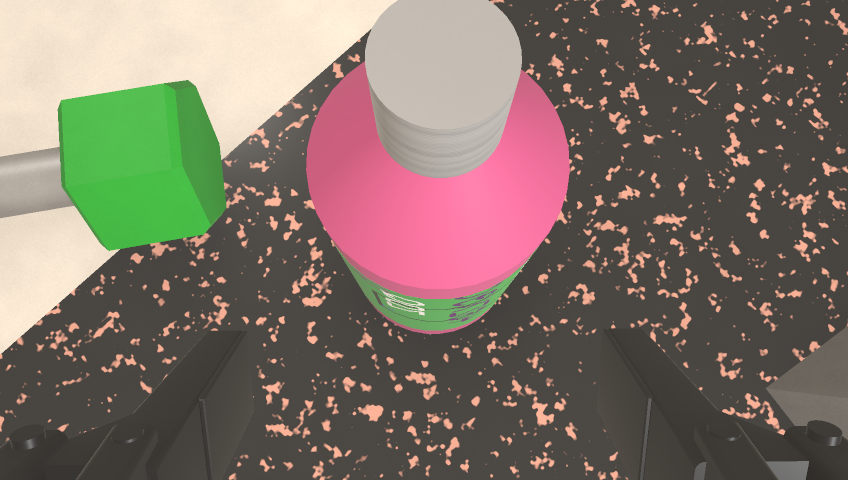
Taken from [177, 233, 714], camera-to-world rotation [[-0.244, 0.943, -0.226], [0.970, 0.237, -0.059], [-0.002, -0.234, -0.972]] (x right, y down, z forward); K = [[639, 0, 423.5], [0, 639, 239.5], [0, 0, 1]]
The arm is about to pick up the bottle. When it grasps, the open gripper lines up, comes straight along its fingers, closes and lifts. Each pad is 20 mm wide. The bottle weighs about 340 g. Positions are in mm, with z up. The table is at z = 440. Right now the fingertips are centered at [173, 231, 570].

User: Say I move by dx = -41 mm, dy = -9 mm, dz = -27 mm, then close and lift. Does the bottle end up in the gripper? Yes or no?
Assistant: Yes

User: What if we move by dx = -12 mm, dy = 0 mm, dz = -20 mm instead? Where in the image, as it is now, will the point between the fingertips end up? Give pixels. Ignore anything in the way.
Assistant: [436, 327]

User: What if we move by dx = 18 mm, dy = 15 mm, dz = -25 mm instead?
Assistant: [466, 457]

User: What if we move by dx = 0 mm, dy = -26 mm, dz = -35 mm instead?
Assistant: [335, 351]

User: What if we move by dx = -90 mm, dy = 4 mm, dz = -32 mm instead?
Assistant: [510, 83]

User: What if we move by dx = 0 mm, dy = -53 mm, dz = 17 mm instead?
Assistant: [166, 300]

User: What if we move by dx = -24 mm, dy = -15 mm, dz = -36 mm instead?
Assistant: [394, 277]

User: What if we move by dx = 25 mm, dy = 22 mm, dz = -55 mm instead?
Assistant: [477, 479]

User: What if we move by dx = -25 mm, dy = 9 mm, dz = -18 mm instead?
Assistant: [481, 283]
